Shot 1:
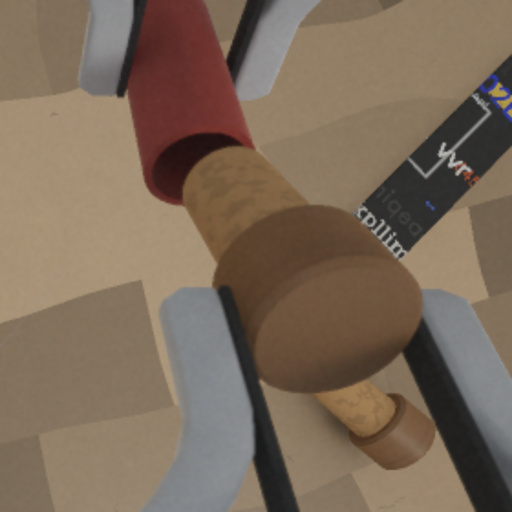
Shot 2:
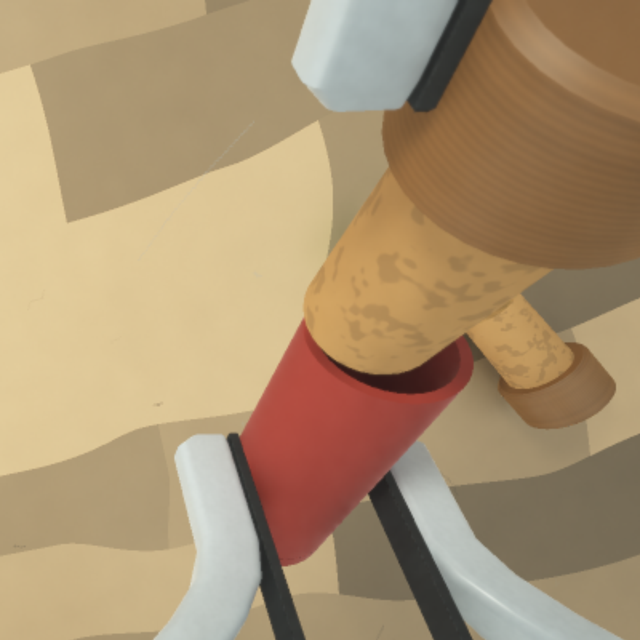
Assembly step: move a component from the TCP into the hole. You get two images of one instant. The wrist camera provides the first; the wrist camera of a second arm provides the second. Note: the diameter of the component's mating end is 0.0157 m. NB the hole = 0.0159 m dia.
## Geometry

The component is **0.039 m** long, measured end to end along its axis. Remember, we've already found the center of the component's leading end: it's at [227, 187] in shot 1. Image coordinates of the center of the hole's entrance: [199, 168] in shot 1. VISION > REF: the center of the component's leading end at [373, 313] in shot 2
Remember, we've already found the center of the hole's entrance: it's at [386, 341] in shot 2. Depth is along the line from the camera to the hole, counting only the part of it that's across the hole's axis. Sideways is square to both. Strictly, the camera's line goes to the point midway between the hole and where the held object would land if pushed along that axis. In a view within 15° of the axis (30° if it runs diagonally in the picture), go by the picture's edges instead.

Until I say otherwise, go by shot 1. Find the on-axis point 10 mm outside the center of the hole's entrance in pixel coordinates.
[210, 210]
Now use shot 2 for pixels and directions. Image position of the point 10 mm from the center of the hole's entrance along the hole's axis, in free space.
[432, 275]
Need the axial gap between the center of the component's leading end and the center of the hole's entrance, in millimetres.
5
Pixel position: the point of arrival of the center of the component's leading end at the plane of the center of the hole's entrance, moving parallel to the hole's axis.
[354, 342]
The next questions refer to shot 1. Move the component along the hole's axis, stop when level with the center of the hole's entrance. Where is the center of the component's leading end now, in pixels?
[221, 168]
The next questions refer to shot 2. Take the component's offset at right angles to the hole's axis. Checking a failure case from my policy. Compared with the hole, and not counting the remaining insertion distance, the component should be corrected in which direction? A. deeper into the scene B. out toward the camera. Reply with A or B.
A
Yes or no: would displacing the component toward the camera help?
No
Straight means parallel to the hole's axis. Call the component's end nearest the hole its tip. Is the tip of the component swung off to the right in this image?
No.
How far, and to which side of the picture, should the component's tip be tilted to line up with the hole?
7.4° to the right
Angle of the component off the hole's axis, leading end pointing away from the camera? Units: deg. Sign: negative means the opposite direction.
+15.4
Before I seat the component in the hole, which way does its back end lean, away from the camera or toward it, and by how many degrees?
Toward the camera, by 15.4 degrees.
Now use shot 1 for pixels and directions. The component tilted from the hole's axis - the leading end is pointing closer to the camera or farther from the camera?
farther
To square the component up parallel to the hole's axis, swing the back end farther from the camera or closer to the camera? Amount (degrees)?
13.3 degrees farther
